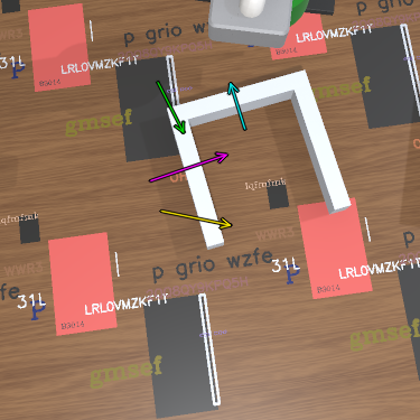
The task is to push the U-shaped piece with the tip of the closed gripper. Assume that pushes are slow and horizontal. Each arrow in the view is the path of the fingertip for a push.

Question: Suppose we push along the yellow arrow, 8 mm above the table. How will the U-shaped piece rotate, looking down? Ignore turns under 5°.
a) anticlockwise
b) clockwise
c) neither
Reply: a

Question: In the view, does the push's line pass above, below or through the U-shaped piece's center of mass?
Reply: Below it

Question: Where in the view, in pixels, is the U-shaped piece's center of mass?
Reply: [251, 143]

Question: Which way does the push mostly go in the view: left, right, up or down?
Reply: right

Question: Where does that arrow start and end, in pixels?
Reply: From [161, 211] to [230, 225]
